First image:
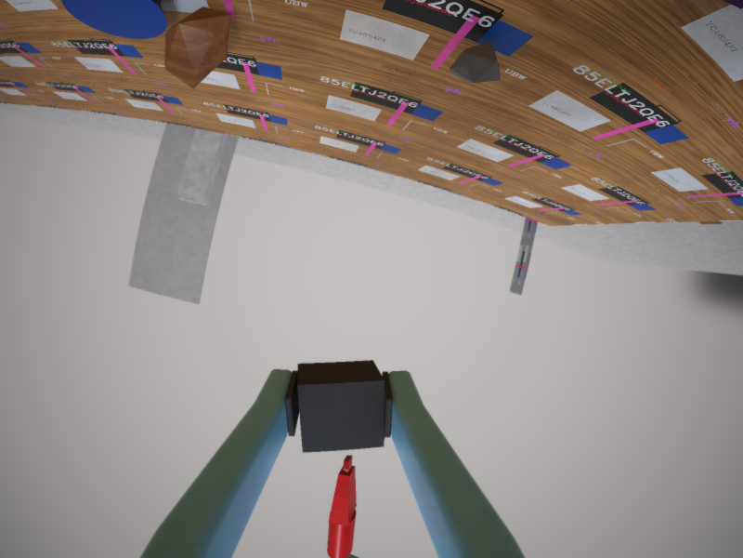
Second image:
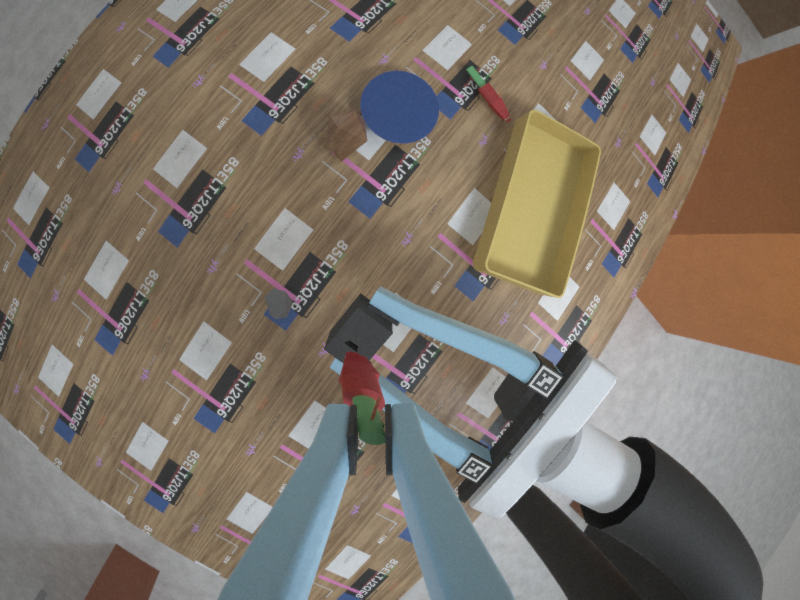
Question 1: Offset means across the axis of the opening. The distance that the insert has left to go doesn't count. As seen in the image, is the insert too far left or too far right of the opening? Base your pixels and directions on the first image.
Too far left

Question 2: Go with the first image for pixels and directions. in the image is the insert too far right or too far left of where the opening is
too far left

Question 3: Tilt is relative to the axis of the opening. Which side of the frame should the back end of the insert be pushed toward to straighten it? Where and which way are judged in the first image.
Right

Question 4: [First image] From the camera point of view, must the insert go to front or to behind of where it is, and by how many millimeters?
To behind, 1.4 mm

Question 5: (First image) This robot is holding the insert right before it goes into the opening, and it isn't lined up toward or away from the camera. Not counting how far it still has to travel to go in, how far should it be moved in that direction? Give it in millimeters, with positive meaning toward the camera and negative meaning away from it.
-1.4 mm

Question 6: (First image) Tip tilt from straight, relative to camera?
6° away from the camera.
